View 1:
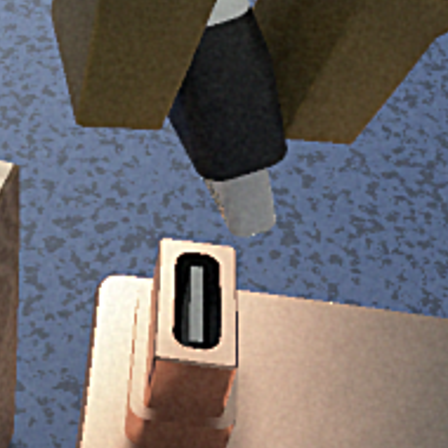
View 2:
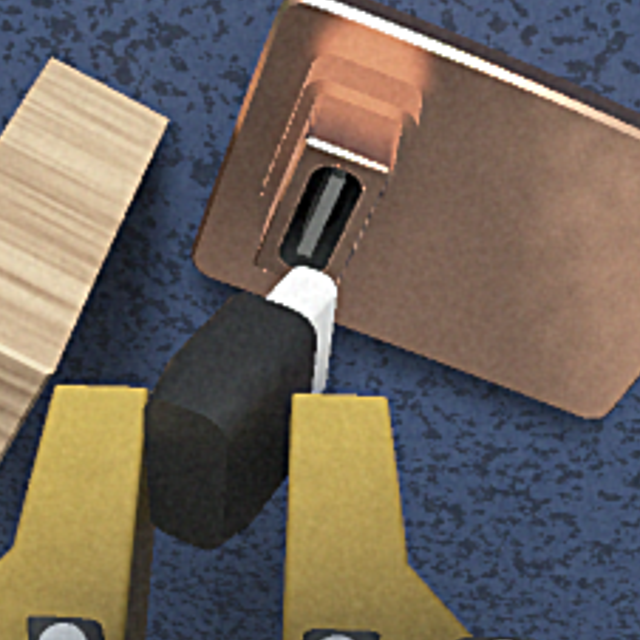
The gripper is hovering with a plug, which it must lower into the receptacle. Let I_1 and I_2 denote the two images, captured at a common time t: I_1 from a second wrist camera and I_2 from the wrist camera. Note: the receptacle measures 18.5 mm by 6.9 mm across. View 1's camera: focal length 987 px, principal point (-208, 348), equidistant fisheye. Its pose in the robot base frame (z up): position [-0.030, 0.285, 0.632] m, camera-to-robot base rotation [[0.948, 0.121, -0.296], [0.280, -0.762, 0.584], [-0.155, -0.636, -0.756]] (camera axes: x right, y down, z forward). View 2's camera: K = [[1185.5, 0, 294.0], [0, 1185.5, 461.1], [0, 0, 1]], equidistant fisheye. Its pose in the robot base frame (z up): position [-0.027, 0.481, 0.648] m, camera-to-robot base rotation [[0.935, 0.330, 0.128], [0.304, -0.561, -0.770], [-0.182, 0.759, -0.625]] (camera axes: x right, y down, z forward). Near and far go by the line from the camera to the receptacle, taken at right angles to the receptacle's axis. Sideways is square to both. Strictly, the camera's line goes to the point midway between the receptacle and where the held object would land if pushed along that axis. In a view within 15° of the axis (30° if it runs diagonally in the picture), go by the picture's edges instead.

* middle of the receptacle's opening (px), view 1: (197, 298)
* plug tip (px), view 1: (236, 194)
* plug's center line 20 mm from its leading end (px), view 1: (206, 58)
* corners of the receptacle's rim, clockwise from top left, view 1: (175, 250), (220, 255), (220, 352), (171, 346)
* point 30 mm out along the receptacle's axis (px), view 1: (230, 129)
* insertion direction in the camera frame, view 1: [0.15, 0.64, 0.76]
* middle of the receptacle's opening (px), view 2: (319, 221)
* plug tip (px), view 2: (308, 331)
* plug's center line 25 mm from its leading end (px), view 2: (202, 454)
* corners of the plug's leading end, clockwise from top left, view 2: (290, 261), (339, 277), (324, 397), (280, 381)
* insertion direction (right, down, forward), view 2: [0.18, -0.76, 0.63]
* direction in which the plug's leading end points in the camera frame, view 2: [0.44, -0.59, 0.68]
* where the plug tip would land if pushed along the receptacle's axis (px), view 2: (335, 227)
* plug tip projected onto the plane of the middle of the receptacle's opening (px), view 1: (212, 300)
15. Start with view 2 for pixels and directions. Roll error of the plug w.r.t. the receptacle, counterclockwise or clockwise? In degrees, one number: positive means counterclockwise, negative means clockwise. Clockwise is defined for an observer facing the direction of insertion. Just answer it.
16
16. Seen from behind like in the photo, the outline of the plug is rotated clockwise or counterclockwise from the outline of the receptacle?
counterclockwise
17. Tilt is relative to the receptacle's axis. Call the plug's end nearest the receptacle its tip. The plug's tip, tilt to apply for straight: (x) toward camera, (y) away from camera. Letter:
x
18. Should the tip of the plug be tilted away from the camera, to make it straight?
No
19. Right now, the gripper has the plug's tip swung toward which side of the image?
Right
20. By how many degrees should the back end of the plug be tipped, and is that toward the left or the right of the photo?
17°, toward the right.
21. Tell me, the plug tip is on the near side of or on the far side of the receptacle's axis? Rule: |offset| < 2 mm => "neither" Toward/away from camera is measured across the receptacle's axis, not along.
neither
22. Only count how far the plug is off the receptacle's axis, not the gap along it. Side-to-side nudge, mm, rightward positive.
-2.2 mm
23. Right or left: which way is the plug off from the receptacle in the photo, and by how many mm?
Right, 2.2 mm
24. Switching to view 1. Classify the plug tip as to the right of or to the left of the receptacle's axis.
right
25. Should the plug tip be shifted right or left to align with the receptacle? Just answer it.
left
